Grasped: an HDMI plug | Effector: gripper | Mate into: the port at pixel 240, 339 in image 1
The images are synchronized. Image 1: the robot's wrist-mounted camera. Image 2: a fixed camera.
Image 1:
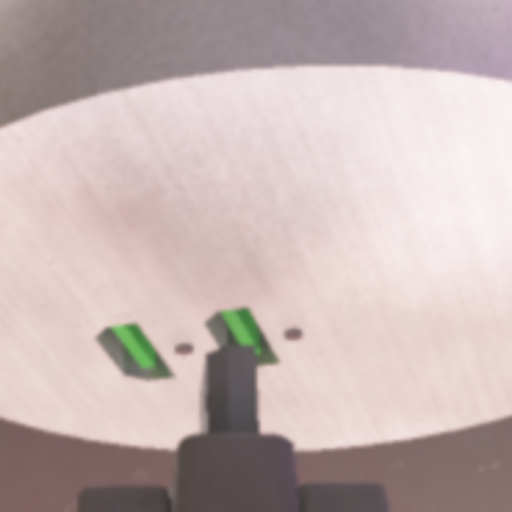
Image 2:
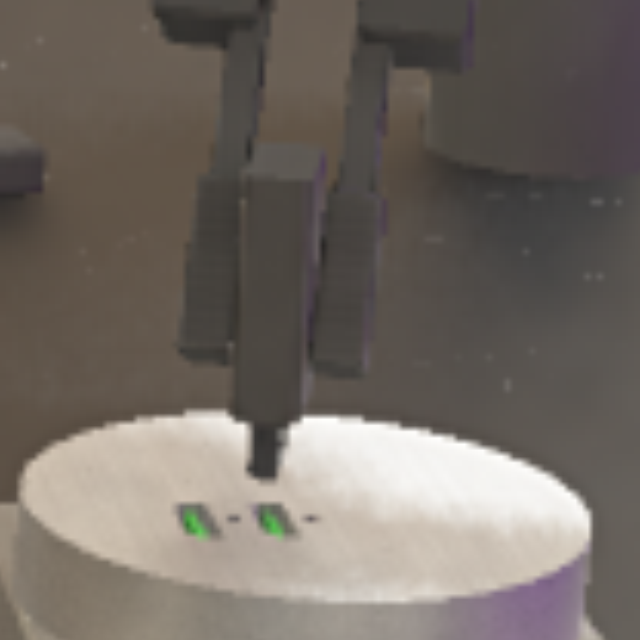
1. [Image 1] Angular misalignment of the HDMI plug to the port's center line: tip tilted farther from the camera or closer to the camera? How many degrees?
closer, 1°

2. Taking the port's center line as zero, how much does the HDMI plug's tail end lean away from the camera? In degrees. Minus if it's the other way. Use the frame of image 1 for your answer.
1

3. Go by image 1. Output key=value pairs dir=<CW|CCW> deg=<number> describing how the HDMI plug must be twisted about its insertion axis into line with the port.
dir=CCW deg=18

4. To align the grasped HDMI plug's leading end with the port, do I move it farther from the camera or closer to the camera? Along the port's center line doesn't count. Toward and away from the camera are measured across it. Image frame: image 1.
farther

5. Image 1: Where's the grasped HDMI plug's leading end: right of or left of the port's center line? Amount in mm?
left, 1.6 mm
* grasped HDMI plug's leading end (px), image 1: (225, 372)
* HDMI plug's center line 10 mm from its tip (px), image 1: (229, 480)
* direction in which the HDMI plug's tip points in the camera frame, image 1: [0.00, -0.77, 0.63]
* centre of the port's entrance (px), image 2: (273, 519)
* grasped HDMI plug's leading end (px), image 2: (266, 465)
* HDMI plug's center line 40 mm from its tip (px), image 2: (283, 193)
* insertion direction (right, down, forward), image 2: [-0.08, 0.98, 0.17]
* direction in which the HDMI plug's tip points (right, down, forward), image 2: [-0.06, 0.98, 0.18]
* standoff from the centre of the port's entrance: 5.8 mm
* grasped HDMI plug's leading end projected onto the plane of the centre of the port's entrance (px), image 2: (263, 504)
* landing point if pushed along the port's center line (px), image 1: (222, 313)
